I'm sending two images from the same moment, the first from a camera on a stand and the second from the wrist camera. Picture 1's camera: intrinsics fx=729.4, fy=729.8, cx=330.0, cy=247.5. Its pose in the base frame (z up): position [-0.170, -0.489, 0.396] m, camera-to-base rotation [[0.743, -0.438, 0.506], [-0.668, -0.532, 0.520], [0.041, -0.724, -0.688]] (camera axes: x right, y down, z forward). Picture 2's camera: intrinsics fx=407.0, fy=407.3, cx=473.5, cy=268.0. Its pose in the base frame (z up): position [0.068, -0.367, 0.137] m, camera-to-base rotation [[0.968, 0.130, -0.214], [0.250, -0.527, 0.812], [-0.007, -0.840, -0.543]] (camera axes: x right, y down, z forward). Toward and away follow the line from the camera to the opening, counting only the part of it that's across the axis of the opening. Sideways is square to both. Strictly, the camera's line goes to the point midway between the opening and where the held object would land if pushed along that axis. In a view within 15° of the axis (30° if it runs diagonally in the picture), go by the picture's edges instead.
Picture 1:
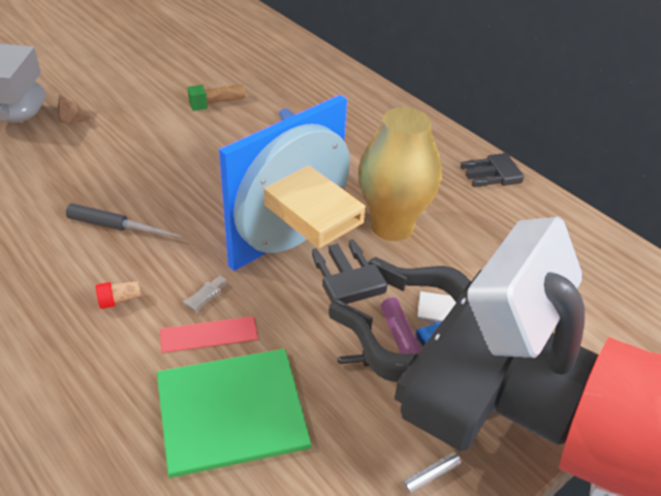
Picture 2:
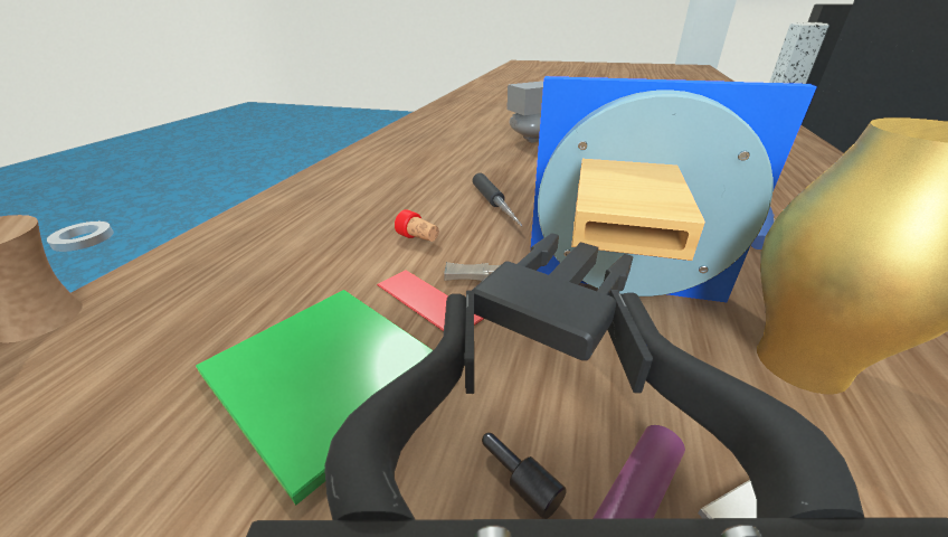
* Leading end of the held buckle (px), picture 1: (332, 247)
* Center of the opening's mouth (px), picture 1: (342, 227)
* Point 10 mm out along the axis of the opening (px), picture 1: (352, 235)
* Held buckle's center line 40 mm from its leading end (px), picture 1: (356, 288)
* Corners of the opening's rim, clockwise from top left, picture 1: (323, 233), (361, 212), (360, 220), (323, 242)
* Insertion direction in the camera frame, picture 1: [-0.67, -0.53, 0.52]
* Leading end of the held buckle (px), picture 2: (588, 252)
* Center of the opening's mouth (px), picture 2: (634, 235)
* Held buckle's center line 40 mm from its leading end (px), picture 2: (535, 312)
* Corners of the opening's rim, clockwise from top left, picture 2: (586, 220), (690, 231), (683, 251), (583, 239)
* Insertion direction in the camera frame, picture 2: [0.25, -0.53, 0.81]
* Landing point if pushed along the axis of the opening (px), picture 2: (589, 242)
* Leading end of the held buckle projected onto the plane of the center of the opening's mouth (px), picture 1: (325, 241)

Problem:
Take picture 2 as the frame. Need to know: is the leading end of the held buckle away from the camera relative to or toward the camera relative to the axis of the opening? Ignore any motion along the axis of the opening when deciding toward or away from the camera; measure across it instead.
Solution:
Away

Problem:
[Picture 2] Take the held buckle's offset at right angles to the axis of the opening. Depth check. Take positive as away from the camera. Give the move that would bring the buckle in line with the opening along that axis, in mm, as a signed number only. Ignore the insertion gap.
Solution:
-1.5

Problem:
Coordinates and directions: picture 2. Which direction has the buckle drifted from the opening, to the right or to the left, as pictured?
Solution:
It has drifted to the left.

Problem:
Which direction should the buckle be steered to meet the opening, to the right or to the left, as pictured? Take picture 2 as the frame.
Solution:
It should be steered to the right.

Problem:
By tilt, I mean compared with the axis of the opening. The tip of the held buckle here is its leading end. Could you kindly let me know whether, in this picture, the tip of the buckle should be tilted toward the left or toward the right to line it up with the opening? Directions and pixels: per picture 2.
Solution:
The tip should be tilted toward the left.

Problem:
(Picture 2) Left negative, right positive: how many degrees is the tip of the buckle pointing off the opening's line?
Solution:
19°

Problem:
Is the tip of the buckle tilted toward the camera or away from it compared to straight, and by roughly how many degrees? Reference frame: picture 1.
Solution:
Away from the camera, 13°

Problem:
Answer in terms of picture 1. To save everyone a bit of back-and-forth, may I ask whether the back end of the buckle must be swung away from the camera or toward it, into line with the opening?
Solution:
Away
